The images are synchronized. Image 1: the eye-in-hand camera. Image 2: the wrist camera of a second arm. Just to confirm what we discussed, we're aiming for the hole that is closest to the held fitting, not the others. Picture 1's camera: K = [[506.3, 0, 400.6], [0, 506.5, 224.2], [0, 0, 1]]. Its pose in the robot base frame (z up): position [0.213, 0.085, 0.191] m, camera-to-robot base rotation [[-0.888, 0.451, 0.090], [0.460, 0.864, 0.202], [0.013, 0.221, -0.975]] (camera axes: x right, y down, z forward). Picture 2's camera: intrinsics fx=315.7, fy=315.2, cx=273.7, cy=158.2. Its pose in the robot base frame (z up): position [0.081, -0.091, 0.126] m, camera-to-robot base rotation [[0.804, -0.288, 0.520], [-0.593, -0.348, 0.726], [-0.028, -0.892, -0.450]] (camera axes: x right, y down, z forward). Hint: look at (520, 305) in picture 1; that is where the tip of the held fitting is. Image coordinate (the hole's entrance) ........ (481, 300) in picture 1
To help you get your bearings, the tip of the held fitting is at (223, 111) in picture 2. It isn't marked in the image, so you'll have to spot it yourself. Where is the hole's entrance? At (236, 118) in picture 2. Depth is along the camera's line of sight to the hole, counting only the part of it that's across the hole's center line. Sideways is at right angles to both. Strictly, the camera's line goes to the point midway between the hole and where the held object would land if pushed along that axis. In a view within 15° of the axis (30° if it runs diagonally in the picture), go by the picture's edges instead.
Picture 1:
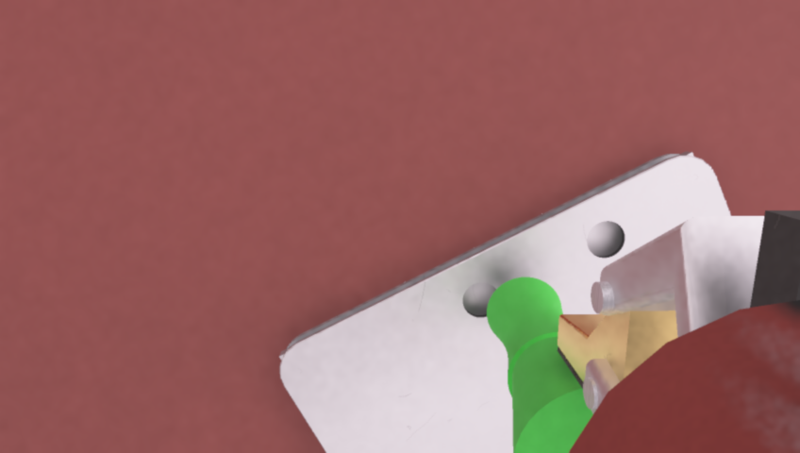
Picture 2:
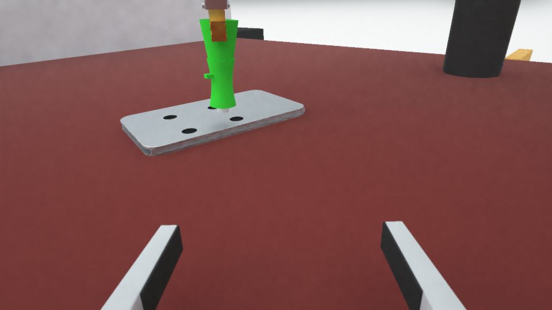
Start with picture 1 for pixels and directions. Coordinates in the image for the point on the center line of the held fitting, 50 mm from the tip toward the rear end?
(561, 387)
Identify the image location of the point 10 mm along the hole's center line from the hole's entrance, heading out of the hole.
(486, 311)
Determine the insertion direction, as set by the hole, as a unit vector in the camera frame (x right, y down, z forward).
[-0.01, -0.22, 0.98]
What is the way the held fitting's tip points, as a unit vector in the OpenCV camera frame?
[0.04, -0.22, 0.97]
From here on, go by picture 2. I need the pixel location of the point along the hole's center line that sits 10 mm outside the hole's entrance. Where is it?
(235, 108)
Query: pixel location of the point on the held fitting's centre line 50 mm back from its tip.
(220, 53)
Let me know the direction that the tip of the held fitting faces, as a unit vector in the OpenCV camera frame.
[-0.03, 0.90, 0.44]
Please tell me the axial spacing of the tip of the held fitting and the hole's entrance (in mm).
9 mm
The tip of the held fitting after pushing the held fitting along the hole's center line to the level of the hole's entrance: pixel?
(224, 120)
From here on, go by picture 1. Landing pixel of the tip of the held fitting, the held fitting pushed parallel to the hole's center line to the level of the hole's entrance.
(514, 295)
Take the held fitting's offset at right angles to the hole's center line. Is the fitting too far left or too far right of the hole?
right
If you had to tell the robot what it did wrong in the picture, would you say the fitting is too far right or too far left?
I'd say it's too far right.
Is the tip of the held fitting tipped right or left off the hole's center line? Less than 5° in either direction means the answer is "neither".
neither
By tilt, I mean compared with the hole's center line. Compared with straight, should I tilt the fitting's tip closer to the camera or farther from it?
Closer to the camera.
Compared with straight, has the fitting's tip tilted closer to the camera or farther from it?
Farther from the camera.
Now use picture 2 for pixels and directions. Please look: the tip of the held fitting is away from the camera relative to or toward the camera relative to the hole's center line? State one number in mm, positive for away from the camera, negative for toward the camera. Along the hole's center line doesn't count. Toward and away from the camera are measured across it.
-2
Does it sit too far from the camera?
No.
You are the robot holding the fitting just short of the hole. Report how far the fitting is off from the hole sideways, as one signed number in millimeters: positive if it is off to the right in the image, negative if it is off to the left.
-11 mm
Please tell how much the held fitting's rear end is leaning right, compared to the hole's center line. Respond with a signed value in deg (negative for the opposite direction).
3
